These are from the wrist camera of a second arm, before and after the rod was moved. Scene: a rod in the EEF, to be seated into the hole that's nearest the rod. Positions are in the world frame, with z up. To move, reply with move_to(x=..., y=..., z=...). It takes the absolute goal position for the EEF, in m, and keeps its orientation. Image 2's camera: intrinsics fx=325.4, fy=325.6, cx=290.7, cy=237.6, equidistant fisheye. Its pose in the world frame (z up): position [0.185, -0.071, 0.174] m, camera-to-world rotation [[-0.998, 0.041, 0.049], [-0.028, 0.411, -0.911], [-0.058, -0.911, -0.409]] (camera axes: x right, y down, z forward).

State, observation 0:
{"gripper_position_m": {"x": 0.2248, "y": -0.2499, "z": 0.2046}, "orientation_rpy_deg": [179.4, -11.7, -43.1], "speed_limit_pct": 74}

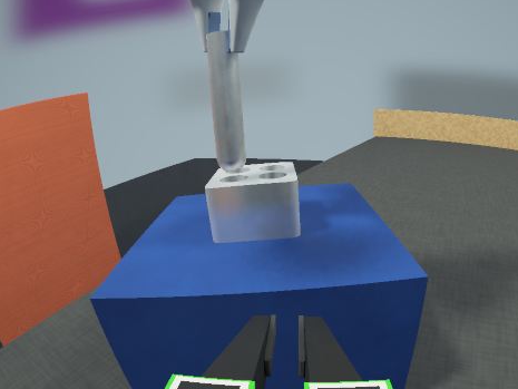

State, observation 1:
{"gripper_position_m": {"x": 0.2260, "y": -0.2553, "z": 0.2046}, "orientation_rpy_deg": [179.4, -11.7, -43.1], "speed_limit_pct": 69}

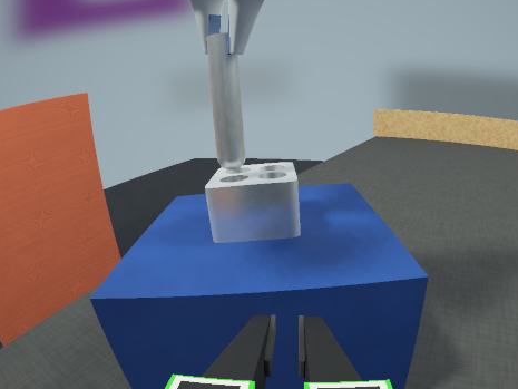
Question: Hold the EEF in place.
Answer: move_to(x=0.2260, y=-0.2553, z=0.2046)
